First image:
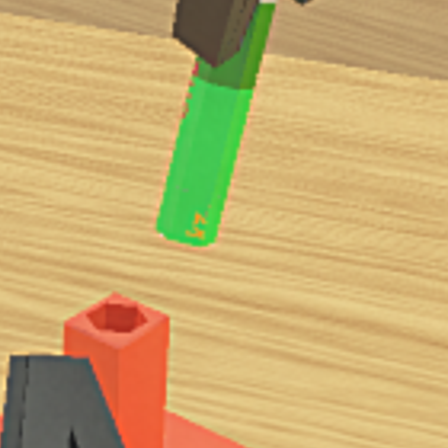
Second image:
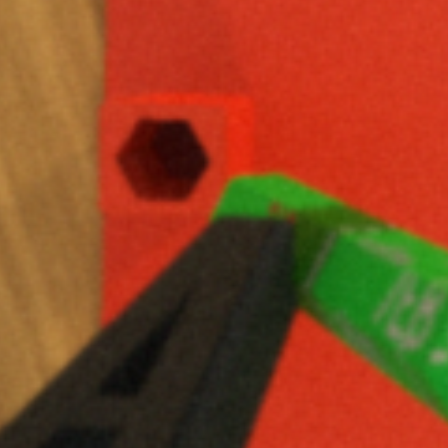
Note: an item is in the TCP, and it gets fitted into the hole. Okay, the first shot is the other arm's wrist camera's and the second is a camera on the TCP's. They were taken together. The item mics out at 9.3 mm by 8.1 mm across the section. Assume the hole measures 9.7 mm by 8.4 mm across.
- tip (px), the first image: [184, 236]
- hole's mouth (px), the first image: [117, 318]
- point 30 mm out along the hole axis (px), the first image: [123, 134]
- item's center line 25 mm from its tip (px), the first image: [225, 73]
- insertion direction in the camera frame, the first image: [-0.01, 0.85, 0.52]
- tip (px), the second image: [257, 217]
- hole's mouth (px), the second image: [163, 160]
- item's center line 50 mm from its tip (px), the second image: [425, 317]
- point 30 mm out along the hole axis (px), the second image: [122, 182]
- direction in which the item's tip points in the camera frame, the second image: [-0.42, -0.14, 0.90]
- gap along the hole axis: 11.5 mm
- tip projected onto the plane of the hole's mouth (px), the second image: [263, 206]
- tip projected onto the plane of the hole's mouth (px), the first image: [180, 303]
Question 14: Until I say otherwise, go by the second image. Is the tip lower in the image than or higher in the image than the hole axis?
lower
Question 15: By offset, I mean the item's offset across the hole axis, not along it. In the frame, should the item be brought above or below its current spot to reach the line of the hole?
Above
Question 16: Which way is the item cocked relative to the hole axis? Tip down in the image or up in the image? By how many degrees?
up, 2.4°
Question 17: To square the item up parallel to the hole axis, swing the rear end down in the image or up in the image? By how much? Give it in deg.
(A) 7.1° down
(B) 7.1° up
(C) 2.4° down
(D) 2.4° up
D
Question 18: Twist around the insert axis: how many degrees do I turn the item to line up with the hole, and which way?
4.1°, clockwise
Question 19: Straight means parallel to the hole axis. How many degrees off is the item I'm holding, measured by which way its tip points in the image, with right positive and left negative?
-15.2°
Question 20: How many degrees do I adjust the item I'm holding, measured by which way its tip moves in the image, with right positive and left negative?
15.2°
